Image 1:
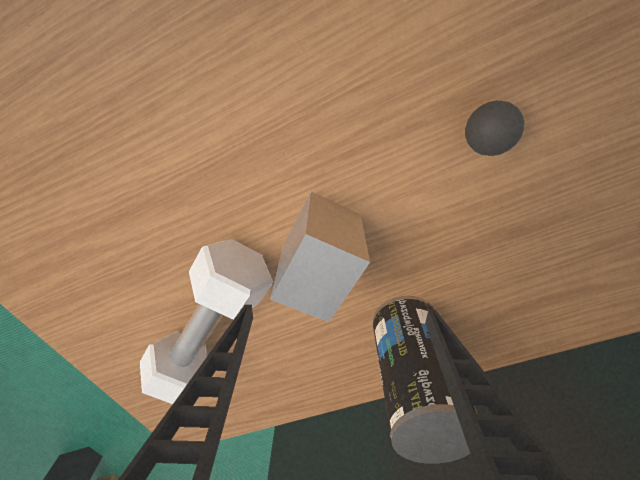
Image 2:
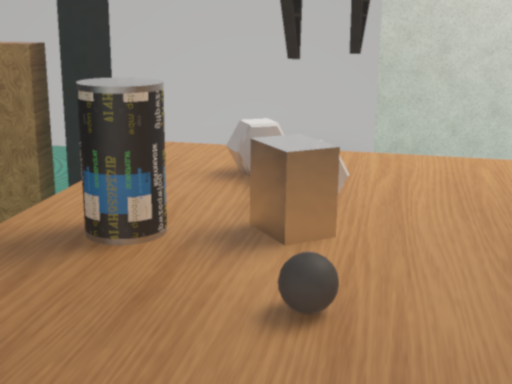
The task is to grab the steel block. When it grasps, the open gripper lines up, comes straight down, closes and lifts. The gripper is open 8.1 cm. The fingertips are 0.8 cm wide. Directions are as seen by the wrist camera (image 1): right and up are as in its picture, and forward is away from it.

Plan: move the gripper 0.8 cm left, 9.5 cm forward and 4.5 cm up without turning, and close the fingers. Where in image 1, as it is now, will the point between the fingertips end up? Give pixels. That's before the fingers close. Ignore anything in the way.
[321, 225]

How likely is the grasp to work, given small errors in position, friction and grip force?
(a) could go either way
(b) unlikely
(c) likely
b
